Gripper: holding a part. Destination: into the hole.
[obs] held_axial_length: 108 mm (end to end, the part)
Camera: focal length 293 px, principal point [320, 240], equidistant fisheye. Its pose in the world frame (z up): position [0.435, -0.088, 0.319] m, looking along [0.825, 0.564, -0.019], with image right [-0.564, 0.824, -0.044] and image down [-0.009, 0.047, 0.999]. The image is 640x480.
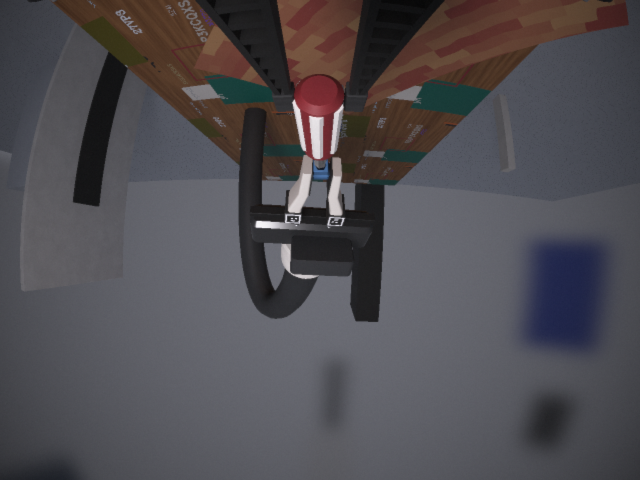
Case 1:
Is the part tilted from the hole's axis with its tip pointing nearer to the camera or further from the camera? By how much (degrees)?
0°
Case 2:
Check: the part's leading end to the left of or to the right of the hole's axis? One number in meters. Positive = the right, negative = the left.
-0.0005
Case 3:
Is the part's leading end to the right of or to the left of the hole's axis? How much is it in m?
0.0005 m left
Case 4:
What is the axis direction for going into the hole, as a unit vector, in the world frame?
[0.82, 0.57, 0.01]
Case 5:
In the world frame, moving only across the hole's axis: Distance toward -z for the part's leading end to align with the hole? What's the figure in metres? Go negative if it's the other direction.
0.0037
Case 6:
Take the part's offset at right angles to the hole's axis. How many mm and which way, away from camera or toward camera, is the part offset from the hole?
3.7 mm toward the camera.
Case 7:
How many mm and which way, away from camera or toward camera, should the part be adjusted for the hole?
3.7 mm away from the camera.
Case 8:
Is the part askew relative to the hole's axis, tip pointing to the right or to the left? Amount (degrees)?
0°
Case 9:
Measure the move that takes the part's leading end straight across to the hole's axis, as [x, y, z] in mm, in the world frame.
[-0.2, 0.3, -3.7]
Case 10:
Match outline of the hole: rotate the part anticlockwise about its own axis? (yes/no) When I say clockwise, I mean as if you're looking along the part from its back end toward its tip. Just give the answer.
No
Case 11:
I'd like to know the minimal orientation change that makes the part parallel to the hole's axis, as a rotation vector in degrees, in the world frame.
[0, 0, 0]
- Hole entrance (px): [320, 165]
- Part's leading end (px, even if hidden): [320, 163]
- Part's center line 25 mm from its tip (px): [320, 152]
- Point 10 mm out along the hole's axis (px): [320, 161]
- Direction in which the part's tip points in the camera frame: [0.01, 0.03, 1.00]
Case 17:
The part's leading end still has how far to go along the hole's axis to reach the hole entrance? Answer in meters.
Hard to tell from this far: roughly 0.0030 to 0.0290 m. A closer look would help.
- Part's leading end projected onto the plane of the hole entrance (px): [320, 169]
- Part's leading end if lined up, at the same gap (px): [320, 158]
